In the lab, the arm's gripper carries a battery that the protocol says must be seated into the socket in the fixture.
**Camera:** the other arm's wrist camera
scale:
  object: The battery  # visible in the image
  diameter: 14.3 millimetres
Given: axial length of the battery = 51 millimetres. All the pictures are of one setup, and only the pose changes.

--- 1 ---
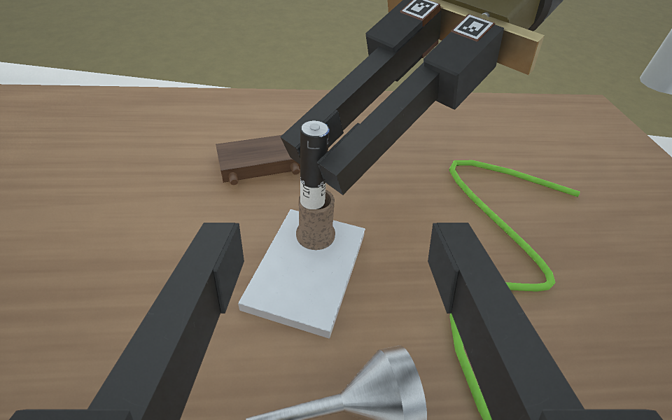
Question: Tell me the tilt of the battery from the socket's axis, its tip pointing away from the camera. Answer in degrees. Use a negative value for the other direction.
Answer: 0.6
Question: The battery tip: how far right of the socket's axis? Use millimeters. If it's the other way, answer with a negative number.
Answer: -2.4

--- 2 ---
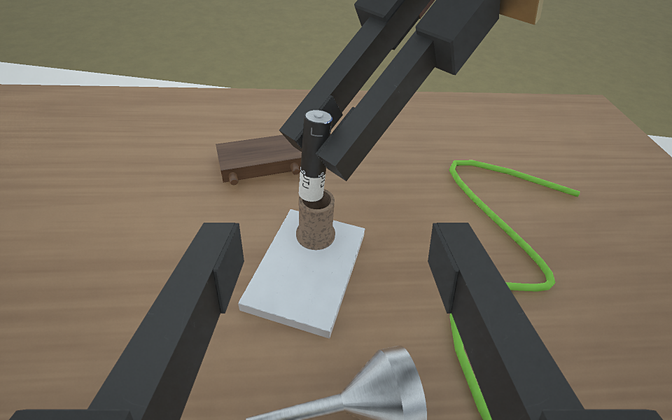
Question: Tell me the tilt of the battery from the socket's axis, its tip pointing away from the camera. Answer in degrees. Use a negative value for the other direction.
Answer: -4.3
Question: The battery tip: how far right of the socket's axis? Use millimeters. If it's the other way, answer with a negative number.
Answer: -3.5

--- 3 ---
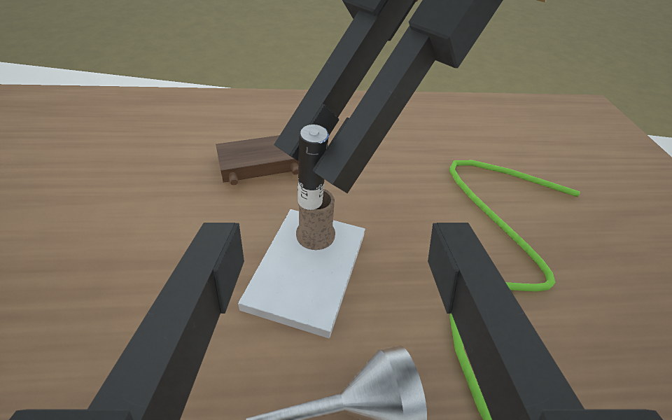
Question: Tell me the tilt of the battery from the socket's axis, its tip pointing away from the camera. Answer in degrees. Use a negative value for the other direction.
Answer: 5.9
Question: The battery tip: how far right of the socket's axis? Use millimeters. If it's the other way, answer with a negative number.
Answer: -3.8

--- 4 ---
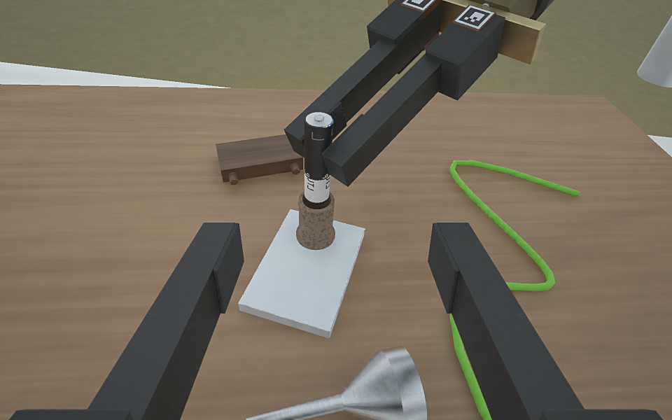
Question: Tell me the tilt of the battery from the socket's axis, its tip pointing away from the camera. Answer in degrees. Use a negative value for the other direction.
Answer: 0.0
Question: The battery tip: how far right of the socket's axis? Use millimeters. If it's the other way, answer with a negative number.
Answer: 0.0

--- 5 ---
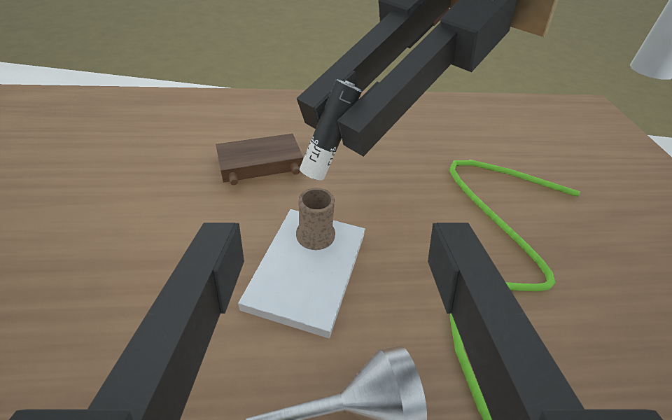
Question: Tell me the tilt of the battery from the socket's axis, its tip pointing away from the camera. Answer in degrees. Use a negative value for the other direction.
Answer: -20.9
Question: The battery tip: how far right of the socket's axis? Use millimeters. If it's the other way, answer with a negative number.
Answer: -3.1

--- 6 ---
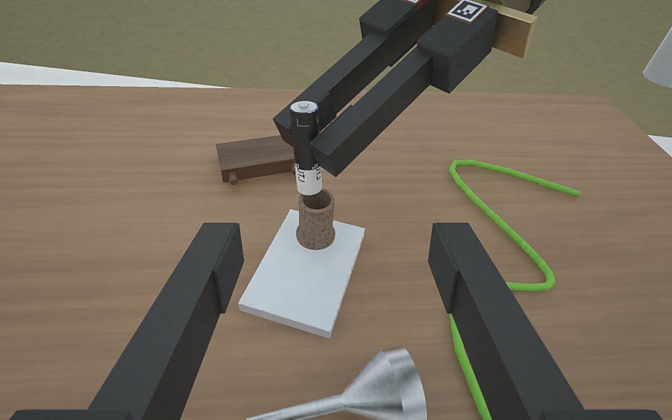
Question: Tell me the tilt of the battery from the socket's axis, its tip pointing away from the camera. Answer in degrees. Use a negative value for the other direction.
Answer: -5.5
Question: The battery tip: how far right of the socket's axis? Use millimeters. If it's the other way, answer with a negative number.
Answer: -4.2

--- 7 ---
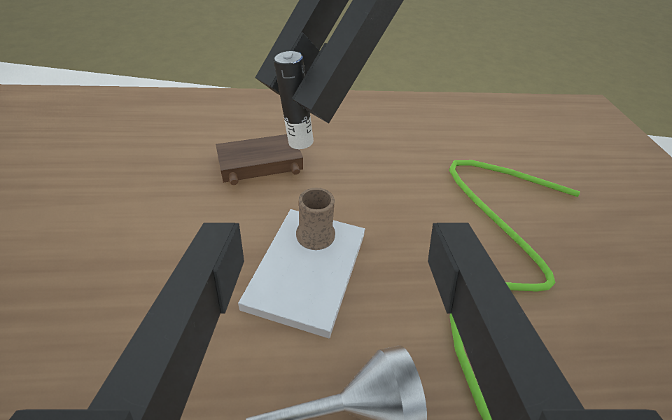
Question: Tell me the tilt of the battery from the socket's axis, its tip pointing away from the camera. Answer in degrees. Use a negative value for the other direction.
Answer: 0.4
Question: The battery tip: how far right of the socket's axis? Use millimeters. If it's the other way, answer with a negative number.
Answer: -9.3

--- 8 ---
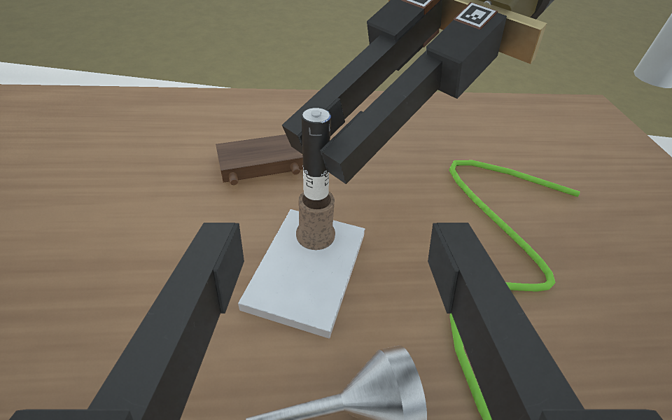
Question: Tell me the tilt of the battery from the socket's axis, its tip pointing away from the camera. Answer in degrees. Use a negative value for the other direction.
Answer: -1.0
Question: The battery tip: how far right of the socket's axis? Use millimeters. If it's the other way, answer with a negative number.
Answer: -0.4
